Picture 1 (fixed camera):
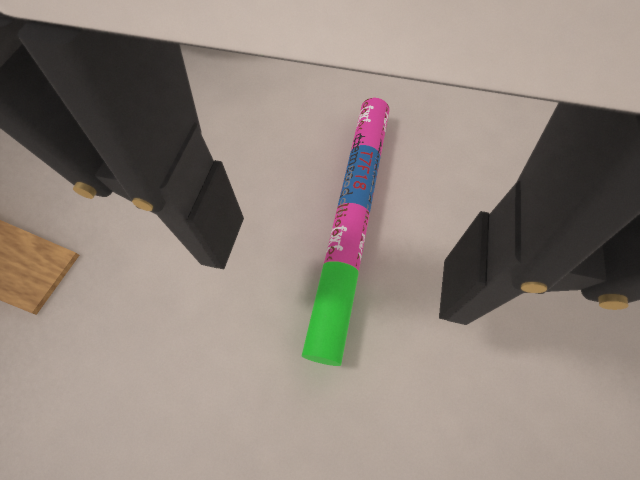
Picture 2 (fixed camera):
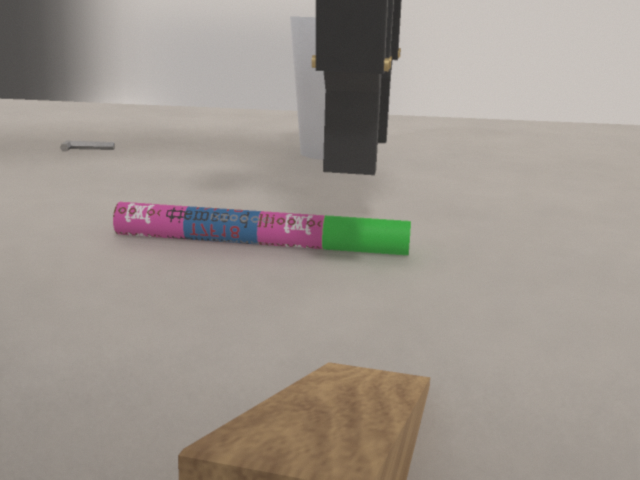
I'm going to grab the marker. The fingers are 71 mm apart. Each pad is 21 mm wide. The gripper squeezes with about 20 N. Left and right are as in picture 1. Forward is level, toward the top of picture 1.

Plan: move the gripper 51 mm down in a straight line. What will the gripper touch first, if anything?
The table
